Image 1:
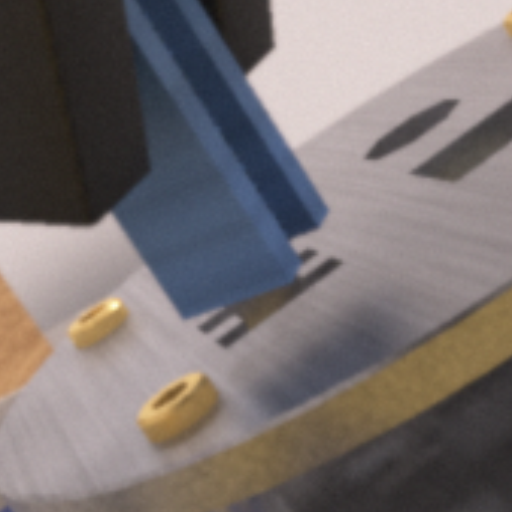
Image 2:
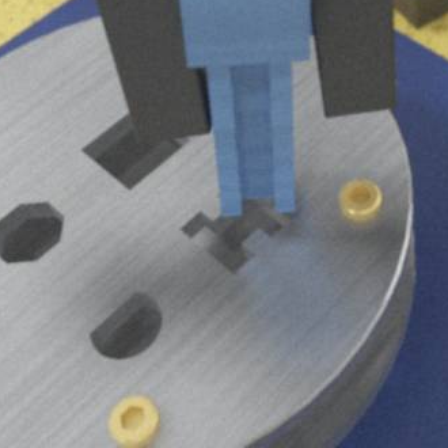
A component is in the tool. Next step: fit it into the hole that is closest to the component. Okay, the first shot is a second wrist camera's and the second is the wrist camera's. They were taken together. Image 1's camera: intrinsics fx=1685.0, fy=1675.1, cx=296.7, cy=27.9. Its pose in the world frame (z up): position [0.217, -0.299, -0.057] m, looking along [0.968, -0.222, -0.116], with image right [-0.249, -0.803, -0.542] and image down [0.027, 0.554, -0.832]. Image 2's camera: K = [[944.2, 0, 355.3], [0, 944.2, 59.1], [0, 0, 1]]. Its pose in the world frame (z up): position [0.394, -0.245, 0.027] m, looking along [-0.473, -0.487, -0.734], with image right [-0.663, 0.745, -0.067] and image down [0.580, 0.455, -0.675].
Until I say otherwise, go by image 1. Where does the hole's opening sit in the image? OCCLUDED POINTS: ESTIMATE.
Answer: (268, 296)
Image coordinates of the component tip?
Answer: (257, 264)
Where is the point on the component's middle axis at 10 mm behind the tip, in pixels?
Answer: (192, 164)
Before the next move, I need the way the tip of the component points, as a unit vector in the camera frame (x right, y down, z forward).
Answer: [0.50, 0.83, 0.25]
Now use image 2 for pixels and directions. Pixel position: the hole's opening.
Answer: (235, 224)
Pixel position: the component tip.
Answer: (257, 186)
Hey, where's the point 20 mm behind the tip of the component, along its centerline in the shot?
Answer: (251, 87)
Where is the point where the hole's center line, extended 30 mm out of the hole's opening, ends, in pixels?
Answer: (196, 92)
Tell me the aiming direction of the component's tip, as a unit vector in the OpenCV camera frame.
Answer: [-0.03, 0.75, 0.66]
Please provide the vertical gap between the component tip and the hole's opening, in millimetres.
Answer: 3.9
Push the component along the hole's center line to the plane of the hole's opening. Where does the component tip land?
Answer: (260, 201)
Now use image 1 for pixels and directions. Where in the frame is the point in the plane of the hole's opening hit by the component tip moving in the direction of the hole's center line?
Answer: (284, 304)
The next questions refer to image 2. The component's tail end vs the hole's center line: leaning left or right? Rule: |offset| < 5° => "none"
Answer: Right
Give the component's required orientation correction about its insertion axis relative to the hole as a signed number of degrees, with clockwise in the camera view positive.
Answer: -41°
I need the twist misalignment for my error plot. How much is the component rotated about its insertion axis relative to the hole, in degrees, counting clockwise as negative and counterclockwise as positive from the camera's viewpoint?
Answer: -41°
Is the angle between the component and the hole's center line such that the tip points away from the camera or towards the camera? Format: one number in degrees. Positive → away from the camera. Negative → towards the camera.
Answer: -4
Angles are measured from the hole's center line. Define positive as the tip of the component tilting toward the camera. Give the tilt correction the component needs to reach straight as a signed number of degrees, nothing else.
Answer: -4
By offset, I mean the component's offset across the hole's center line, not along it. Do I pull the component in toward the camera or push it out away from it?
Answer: Pull it in toward the camera, 2.8 mm.
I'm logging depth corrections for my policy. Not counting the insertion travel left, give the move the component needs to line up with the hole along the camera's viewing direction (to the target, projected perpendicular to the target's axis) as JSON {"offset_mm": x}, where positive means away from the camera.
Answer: {"offset_mm": -2.8}
